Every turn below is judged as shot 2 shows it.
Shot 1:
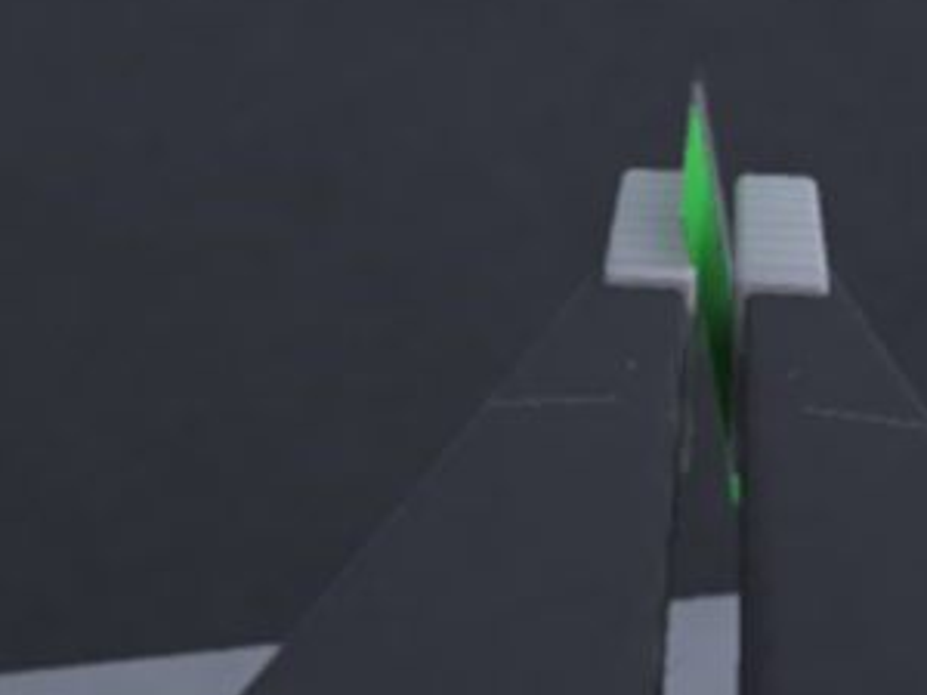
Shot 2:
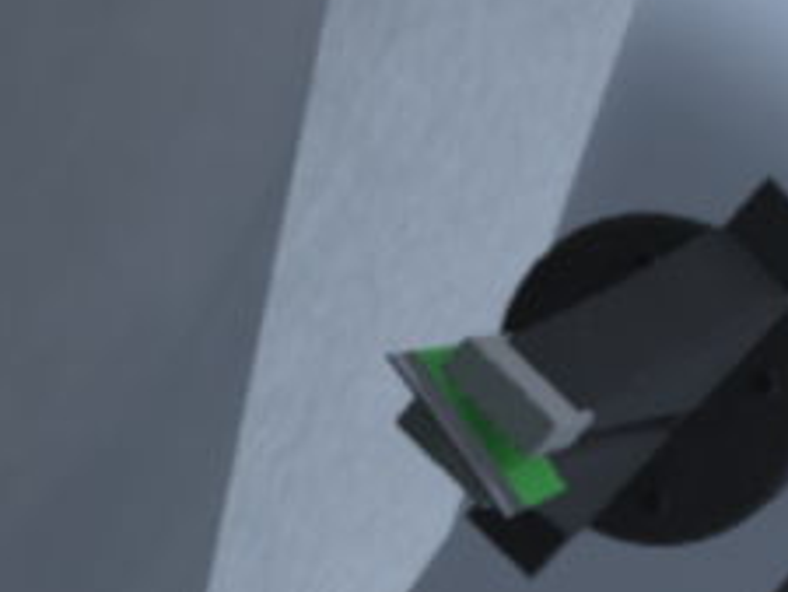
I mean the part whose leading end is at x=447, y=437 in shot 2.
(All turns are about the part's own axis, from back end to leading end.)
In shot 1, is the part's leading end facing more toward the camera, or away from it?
Away
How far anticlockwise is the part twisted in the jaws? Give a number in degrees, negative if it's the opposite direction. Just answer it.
-11
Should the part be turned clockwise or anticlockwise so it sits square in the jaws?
Anticlockwise
